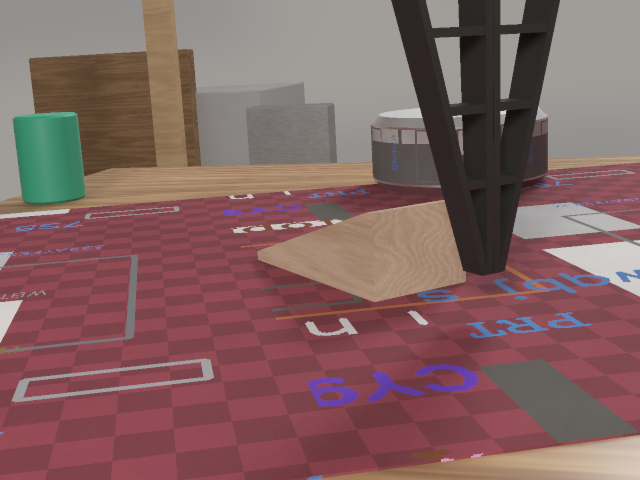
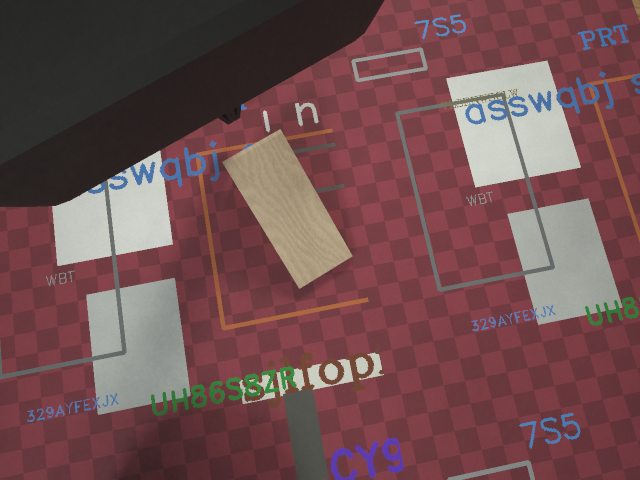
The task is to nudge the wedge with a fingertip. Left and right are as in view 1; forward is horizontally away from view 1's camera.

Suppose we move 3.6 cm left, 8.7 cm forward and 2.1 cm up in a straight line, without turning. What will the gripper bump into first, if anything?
The wedge
